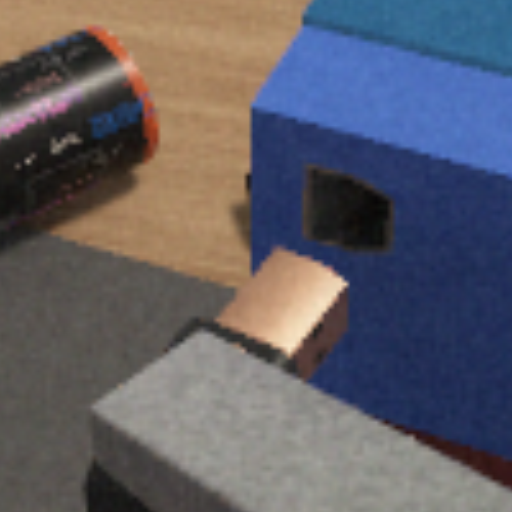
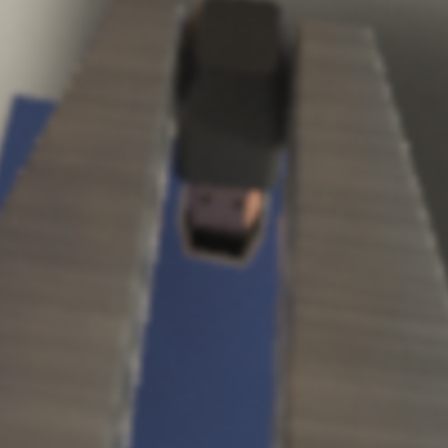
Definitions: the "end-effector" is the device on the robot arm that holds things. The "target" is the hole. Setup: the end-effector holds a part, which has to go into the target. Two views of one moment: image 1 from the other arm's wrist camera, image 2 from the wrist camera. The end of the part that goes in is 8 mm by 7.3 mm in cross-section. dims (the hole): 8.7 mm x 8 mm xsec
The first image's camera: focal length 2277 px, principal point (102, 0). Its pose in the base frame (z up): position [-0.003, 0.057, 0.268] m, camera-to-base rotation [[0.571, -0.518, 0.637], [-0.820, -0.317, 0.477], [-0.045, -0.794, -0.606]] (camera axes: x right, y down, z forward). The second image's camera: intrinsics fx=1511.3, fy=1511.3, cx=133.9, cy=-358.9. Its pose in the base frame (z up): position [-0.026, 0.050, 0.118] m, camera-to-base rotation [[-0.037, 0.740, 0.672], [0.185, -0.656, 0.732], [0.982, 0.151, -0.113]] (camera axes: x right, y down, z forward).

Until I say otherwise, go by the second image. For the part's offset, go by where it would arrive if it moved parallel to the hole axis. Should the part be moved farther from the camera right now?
Yes
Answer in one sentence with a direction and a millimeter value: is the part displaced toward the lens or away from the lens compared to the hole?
It is displaced 1 mm toward the lens.
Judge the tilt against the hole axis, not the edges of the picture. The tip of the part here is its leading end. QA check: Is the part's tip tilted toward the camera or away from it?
The tip is tilted 8° toward the camera.
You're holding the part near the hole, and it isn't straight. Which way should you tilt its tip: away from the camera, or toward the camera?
away
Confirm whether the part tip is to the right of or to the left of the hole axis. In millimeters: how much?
0 mm
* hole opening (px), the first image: (348, 212)
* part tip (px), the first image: (314, 290)
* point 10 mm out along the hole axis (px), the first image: (309, 280)
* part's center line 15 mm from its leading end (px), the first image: (230, 395)
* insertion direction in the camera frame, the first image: [0.44, -0.56, 0.70]
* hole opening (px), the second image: (221, 220)
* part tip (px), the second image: (222, 195)
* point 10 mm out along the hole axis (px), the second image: (226, 190)
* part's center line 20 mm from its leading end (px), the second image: (232, 97)
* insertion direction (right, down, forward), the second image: [-0.01, 0.63, 0.78]
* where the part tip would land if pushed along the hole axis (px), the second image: (217, 227)
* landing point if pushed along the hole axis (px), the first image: (356, 217)
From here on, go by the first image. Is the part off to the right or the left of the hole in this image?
The right
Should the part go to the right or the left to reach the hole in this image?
The left
